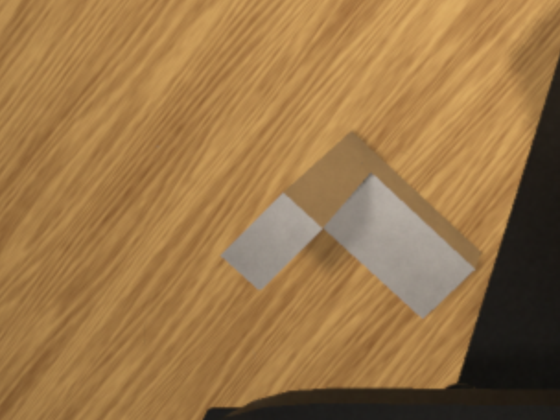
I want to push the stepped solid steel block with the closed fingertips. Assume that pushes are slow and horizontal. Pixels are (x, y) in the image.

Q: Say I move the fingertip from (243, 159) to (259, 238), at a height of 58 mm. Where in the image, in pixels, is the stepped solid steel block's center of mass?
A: (352, 218)

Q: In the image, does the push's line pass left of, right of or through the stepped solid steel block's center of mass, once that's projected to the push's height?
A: Left of it

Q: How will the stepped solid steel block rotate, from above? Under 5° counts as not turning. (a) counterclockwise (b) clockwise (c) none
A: a
